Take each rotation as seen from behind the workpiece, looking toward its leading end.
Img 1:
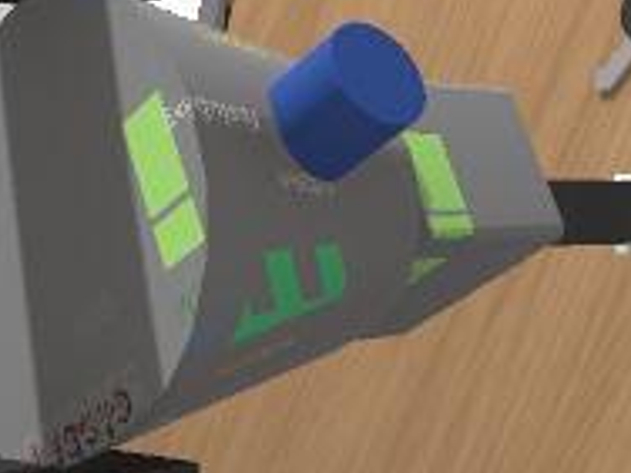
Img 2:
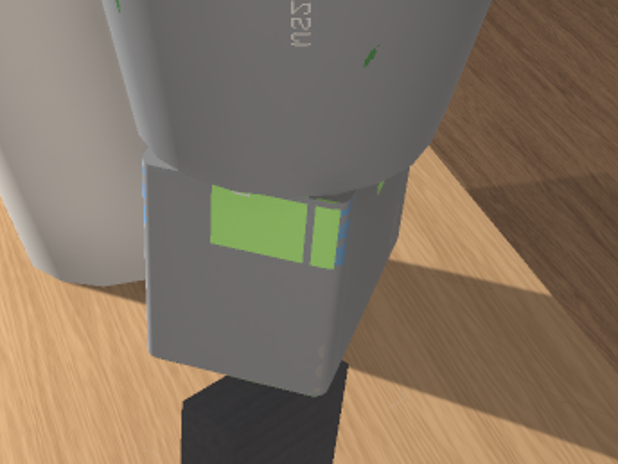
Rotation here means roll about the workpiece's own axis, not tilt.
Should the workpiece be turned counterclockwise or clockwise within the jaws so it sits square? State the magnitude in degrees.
24.6 degrees clockwise

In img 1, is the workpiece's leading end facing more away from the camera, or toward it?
Away

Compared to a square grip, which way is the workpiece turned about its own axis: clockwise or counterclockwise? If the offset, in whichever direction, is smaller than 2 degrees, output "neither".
Counterclockwise
